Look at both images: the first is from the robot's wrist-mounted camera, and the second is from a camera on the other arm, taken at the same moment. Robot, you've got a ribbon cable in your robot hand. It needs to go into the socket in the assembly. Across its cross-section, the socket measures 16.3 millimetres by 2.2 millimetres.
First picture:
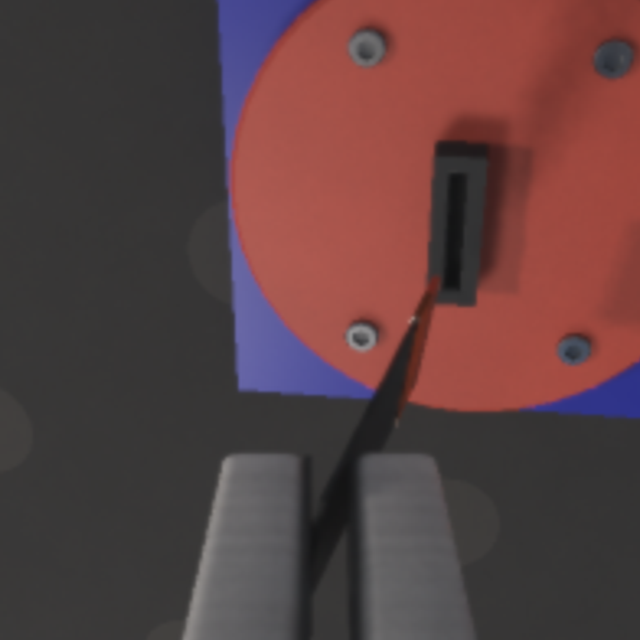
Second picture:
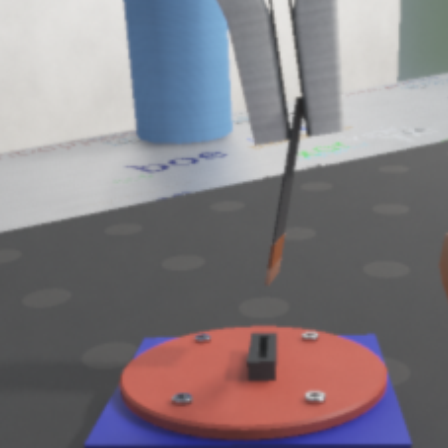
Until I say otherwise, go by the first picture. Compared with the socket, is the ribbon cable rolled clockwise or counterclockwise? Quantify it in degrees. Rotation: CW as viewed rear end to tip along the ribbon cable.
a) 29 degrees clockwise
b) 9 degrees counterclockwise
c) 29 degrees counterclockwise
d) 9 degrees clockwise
d
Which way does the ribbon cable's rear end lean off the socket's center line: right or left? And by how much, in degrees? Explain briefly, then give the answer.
Tip at (424, 330)
30 mm back along its center line: (353, 474)
If it were straight, that would be at (405, 481)
The difference has a component of 52.8 px left
At about 9.78 px/mm, that's 52.8 / 9.78 = 5.4 mm
Its rear end leans asin(5.4 / 30) = 10° that way, so its tip points right
Answer: 10 degrees left
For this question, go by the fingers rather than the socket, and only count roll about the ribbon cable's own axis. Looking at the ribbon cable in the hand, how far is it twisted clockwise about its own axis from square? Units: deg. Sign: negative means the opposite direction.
9
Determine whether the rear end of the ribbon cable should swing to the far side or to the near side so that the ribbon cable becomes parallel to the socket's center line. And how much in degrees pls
1 degree to the near side
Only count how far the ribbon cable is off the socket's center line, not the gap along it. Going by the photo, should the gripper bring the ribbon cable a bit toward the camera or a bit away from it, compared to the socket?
A bit toward the camera, 4.9 mm.
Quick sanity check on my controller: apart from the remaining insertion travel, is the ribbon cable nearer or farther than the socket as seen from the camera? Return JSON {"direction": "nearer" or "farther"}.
{"direction": "farther"}
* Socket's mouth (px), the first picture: (455, 234)
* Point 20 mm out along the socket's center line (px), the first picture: (447, 312)
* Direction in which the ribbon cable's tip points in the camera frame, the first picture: [0.29, -0.58, 0.76]
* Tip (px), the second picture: (272, 278)
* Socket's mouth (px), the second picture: (262, 346)
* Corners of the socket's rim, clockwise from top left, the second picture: (259, 335), (268, 335), (266, 358), (257, 358)
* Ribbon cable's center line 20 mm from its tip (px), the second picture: (285, 198)
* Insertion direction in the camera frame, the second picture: [0.03, 0.96, 0.27]
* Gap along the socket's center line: 16.2 mm
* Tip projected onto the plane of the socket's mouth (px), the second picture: (273, 339)
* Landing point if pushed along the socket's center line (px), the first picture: (433, 266)
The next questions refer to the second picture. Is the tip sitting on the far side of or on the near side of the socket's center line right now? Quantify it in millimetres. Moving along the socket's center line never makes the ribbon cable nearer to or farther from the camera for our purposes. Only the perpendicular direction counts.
4.6 mm to the far side
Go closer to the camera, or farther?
Closer.
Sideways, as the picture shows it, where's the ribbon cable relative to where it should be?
Too far right
